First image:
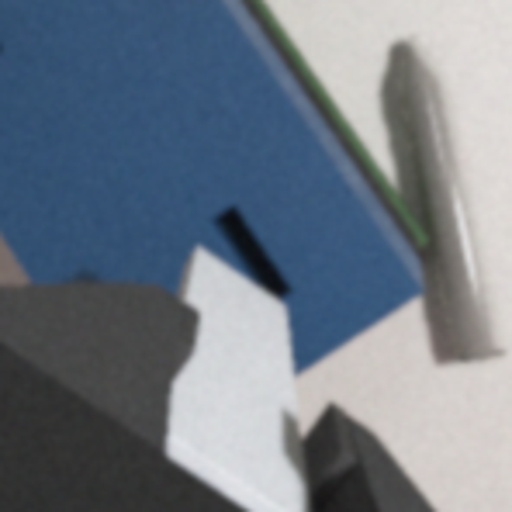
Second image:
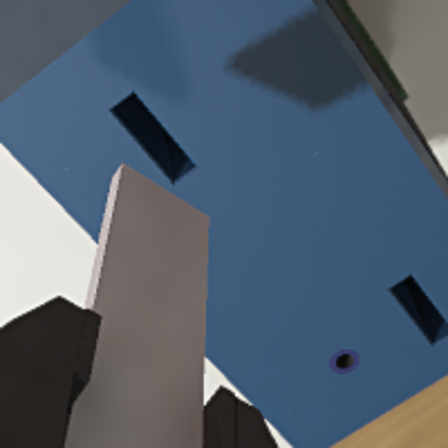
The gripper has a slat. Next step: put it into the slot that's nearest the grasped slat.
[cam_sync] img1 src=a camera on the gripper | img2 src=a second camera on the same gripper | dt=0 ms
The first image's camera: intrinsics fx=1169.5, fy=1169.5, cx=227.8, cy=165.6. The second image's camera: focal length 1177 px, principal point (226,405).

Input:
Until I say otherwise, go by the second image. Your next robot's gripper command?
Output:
Swing the slat's back end 7° to the right and 7° away from the viewer, pivoting on its leading end. Turn it 20° clockwise, as seen from its back end. Move the slat 0.9 mm to the right and 2.3 mm away from the viewer. Then push it straight in.
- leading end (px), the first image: (235,284)
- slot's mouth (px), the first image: (250,256)
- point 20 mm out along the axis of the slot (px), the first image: (235,266)
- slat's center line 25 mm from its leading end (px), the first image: (233,321)
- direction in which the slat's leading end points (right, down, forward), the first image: [0.02, -0.13, 0.99]
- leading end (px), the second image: (161,197)
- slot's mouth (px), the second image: (154,139)
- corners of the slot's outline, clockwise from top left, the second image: (111,110), (134,92), (196,167), (174,183)
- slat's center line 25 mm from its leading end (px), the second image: (154,257)
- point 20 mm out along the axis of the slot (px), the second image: (164,186)
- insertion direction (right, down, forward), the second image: [-0.13, -0.62, 0.77]
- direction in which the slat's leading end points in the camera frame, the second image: [0.00, -0.54, 0.84]
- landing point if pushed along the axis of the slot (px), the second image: (148,129)
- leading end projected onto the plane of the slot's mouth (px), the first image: (255,267)

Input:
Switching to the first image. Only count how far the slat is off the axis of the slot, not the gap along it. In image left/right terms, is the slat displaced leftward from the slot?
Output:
No

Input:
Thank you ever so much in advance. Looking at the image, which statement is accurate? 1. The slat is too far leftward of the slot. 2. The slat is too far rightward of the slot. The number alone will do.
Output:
2
